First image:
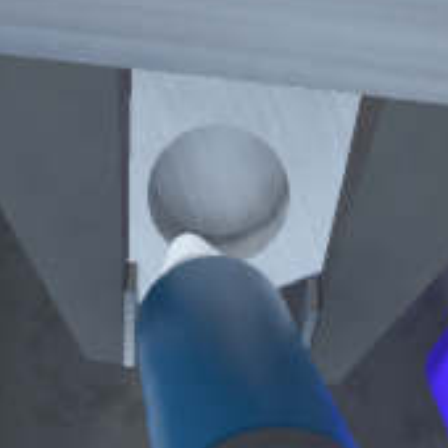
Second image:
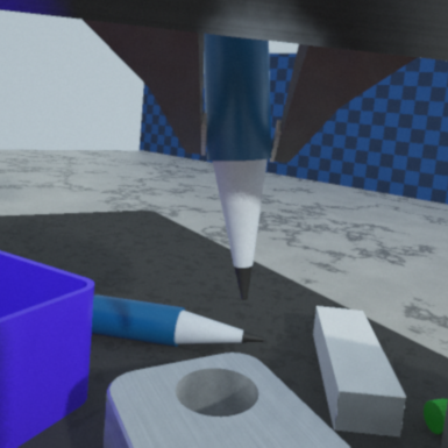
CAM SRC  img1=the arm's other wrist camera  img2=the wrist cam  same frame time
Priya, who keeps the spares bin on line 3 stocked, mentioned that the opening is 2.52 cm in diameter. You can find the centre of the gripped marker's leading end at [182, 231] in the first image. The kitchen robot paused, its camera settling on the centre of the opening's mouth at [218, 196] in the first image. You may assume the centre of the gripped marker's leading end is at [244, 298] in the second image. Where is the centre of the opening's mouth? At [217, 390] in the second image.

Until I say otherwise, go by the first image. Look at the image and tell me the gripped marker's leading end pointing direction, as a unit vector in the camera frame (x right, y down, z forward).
[-0.15, -0.42, 0.90]
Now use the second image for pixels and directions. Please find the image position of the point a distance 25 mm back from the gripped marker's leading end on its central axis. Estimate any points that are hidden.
[241, 215]
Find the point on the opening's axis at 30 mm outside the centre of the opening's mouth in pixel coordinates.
[226, 295]
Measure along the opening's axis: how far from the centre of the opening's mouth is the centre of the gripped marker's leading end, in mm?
29.6 mm
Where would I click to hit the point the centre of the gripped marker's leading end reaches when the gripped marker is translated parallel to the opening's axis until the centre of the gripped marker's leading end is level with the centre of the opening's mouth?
[235, 393]
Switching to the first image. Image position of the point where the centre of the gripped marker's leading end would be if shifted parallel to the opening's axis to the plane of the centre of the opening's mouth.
[189, 188]
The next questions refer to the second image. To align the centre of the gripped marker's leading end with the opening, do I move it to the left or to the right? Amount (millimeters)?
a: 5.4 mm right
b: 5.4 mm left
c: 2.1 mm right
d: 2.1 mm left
b
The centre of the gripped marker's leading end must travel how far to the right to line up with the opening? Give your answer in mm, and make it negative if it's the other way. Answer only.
-5.4
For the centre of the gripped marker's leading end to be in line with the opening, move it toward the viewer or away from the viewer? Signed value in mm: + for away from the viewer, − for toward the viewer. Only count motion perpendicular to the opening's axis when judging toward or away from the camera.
+0.7
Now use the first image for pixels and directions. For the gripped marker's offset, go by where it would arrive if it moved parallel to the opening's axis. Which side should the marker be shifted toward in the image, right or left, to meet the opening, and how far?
Right, 5.2 mm
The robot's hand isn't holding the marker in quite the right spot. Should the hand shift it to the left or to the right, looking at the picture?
It should shift it to the right.
